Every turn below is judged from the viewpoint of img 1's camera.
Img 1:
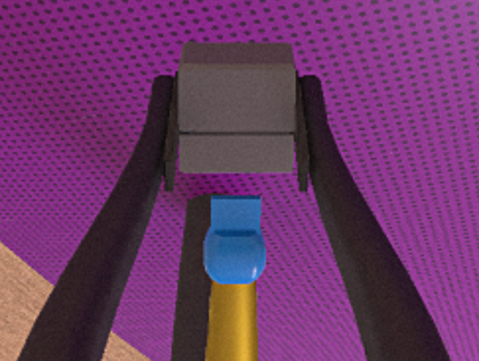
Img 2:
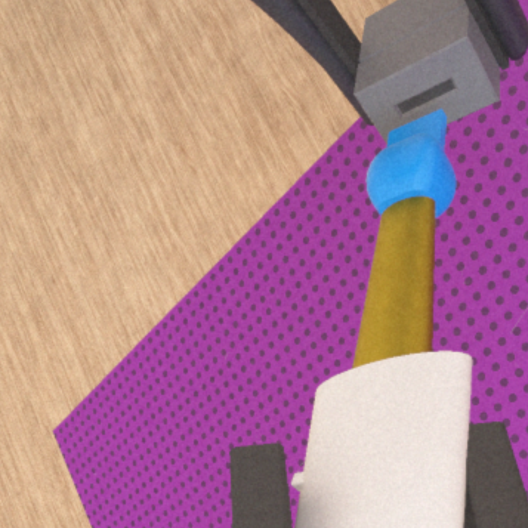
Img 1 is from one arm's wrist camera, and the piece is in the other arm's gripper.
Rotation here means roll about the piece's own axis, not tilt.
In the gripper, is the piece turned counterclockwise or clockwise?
Clockwise
